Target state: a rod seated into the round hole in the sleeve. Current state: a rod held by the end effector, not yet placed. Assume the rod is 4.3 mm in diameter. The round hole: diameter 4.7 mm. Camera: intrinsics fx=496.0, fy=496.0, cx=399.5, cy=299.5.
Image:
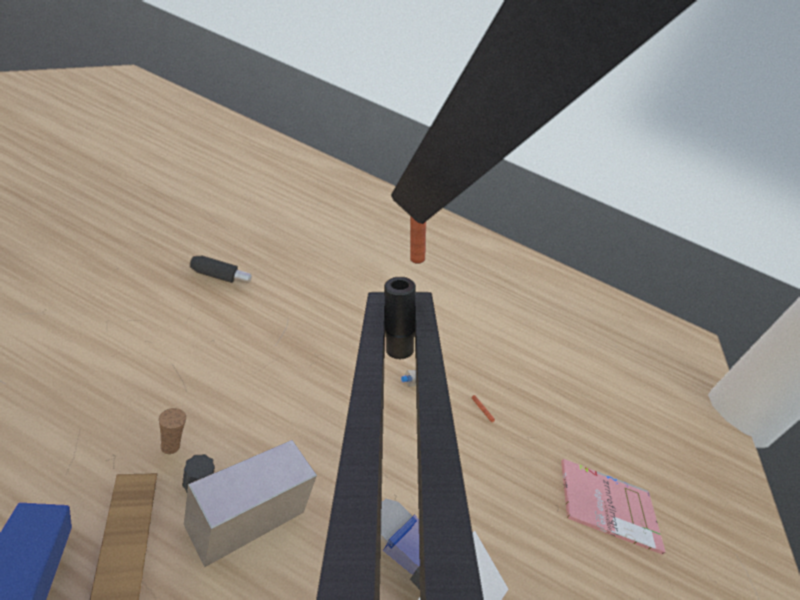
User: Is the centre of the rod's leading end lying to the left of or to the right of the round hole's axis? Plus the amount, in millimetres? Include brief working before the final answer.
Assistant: Tip at [417, 260], round hole at [400, 284]
Gap along the axis ≈ 1.5 mm
Pushed straight in, it lands at [417, 265]
Its miss has a component of 17.3 px right
Scale that way ≈ 3.72 px/mm
Offset = 17.3 / 3.72 = 4.7 mm
Answer: right, 4.7 mm
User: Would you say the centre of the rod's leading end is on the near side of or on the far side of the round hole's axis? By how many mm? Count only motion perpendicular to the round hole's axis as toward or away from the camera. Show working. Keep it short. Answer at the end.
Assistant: Tip at [417, 260], round hole at [400, 284]
Gap along the axis ≈ 1.5 mm
Pushed straight in, it lands at [417, 265]
Its miss has a component of 19.0 px to the far side
Scale that way ≈ 2.1 px/mm
Offset = 19.0 / 2.1 = 9.0 mm
Answer: far side, 9.0 mm
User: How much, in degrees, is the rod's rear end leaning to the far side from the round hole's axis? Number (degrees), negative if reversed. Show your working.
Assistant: Tip at [417, 260]
10 mm back along its center line: [418, 229]
If it were straight, that would be at [418, 228]
The difference has a component of 0.8 px to the near side
At about 1.88 px/mm, that's 0.8 / 1.88 = 0.4 mm
Its rear end leans asin(0.4 / 10) = 2° that way, so its tip points to the far side
Answer: -2
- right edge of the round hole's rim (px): [408, 284]
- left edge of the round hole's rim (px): [391, 284]
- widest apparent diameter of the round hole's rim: 18 px
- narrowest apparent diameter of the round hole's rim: 10 px
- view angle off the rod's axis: 55°
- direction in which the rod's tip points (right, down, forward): [0.01, 0.77, 0.64]
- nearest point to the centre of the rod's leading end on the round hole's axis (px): [400, 279]
